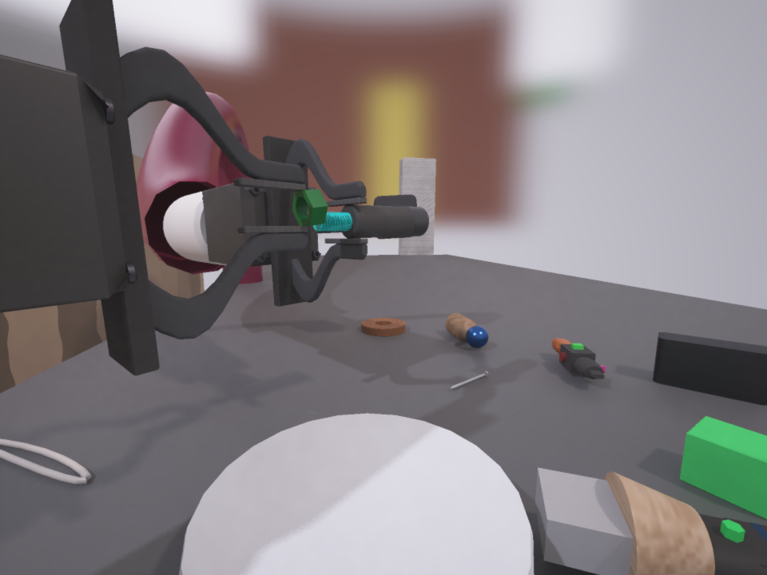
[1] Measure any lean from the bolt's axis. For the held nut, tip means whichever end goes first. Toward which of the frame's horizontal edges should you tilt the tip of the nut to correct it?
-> Toward the bottom edge
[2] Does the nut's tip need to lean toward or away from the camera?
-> It needs to lean toward the camera.
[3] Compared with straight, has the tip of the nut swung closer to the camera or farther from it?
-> farther
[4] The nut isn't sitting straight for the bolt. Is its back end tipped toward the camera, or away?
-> Toward
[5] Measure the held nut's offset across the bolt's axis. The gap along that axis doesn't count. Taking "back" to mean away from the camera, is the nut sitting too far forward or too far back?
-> too far forward
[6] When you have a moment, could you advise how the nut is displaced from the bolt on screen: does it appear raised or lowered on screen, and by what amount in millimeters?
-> Raised, 6 mm
